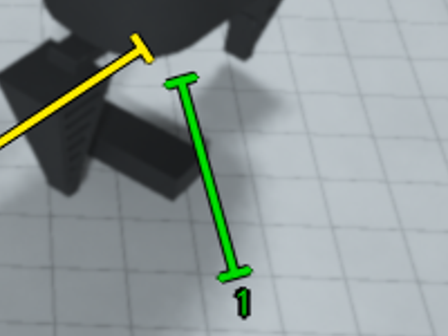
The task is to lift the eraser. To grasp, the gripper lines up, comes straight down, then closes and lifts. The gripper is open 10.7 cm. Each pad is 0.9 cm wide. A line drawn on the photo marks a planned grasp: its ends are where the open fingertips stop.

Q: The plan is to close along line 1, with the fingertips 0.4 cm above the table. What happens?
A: It slips out as the fingers close.
